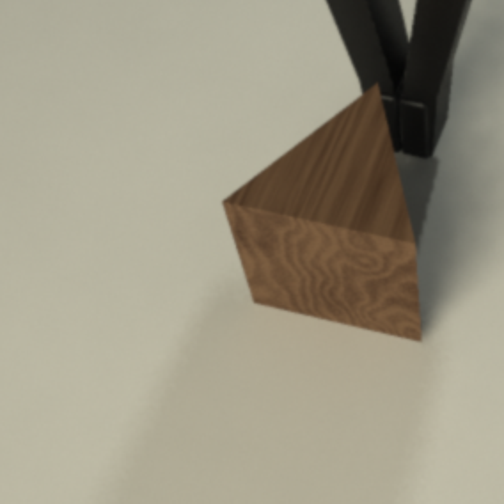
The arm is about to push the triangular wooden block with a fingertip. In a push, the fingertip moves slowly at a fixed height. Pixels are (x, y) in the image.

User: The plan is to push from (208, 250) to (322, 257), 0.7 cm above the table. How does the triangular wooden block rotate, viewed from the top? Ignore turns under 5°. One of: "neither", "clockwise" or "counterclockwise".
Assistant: counterclockwise
